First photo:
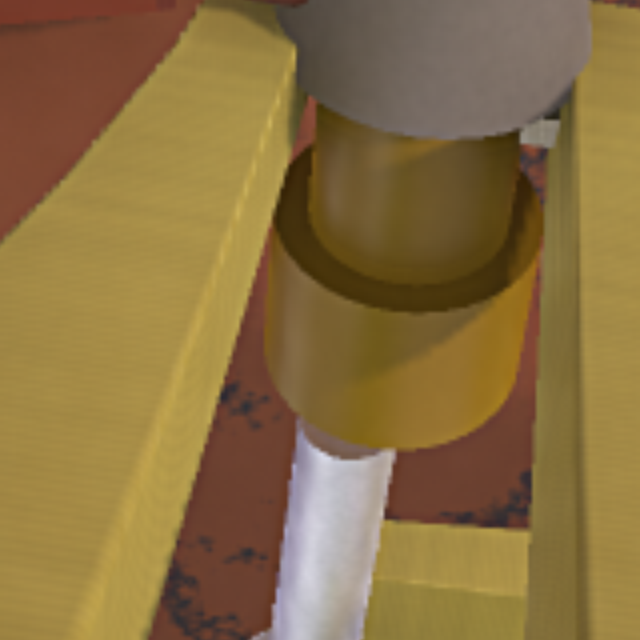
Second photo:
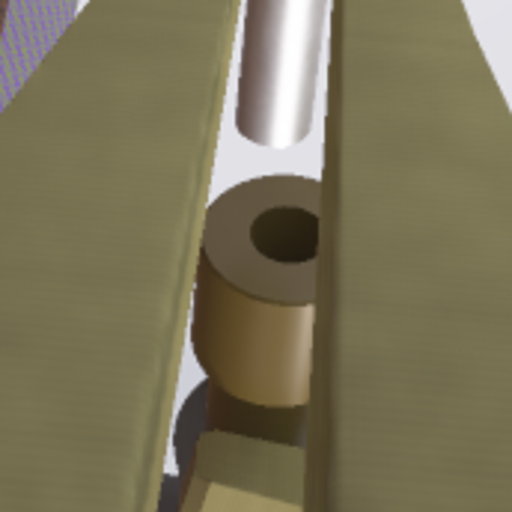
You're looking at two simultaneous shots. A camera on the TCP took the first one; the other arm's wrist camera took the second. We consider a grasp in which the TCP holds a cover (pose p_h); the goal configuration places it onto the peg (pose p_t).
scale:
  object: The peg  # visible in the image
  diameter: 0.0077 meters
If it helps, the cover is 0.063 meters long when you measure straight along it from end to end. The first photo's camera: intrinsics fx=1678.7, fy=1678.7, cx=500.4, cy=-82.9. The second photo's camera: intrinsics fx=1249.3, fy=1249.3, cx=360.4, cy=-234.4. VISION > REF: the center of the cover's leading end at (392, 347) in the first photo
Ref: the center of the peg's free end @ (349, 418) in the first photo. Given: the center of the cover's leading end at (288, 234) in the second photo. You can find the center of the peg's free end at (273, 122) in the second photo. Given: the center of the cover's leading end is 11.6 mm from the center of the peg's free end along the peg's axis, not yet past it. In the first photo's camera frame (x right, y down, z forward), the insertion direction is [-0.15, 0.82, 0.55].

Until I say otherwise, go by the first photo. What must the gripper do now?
Move the cover 2.2 mm left and 2.8 mm away from the camera. Then slide it straight on.
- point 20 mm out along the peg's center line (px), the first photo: (378, 229)
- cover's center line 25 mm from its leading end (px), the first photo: (426, 75)
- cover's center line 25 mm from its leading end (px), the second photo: (267, 412)
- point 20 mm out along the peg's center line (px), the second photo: (255, 279)
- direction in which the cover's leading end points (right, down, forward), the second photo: [0.12, -0.92, -0.38]
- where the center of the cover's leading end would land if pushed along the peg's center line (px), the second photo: (300, 139)
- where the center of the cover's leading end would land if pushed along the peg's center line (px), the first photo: (374, 453)
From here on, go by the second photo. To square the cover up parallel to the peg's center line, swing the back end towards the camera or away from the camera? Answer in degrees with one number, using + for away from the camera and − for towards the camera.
-2
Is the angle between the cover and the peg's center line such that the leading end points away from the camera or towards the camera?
towards
